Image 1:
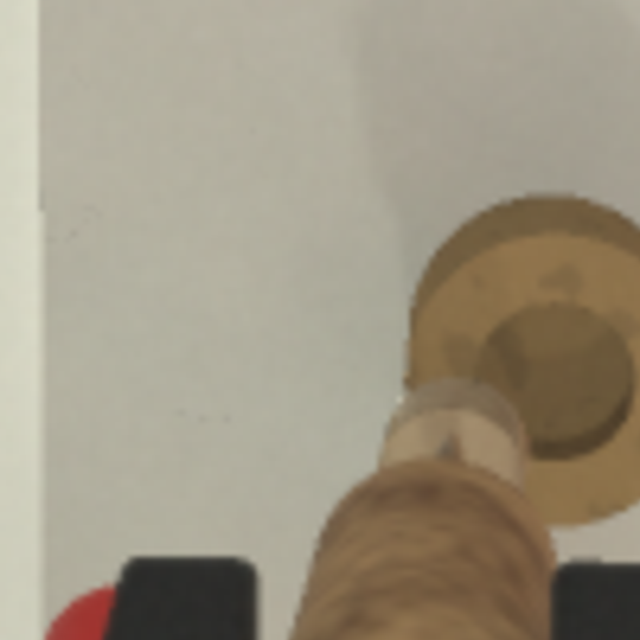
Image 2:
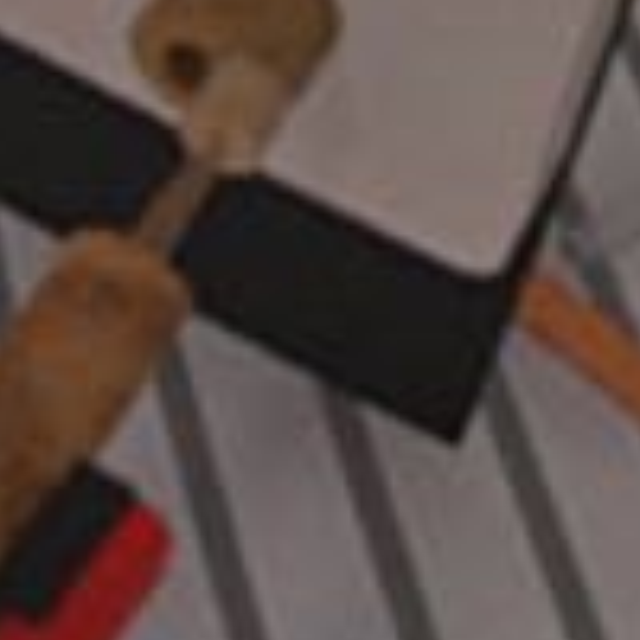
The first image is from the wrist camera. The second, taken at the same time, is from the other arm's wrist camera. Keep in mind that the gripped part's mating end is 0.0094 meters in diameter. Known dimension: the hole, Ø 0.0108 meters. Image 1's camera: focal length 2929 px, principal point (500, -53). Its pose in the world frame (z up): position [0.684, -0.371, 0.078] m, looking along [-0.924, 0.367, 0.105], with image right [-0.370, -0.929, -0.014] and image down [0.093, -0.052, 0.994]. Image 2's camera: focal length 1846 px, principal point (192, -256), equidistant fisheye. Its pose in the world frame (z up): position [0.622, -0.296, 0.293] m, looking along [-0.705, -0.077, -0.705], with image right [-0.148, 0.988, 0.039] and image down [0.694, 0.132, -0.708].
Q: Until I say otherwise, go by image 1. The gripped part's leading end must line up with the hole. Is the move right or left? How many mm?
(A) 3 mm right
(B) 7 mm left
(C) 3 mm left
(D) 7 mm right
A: D

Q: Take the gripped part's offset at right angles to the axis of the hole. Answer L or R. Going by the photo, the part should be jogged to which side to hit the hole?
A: R

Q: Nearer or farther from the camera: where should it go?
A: nearer

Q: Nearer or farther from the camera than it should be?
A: farther

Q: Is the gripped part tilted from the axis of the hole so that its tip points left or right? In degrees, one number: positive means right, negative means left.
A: 2

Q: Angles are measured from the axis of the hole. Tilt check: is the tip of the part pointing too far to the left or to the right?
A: right

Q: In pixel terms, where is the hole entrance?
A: (554, 382)

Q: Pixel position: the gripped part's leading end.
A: (456, 445)

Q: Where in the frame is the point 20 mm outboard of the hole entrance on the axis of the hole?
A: (564, 467)

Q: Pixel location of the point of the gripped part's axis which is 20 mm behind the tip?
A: (441, 541)

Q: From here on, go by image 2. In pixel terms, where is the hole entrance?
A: (204, 77)

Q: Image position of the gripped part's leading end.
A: (254, 87)

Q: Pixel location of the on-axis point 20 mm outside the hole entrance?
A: (106, 209)

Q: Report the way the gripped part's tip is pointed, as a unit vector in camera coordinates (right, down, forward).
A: [0.48, -0.60, 0.64]

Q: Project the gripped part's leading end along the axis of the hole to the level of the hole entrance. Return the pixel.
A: (258, 82)

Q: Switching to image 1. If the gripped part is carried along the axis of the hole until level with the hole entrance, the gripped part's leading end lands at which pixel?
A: (456, 441)

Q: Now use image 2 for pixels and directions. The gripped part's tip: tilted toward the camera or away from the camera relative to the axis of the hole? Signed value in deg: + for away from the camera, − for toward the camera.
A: 1
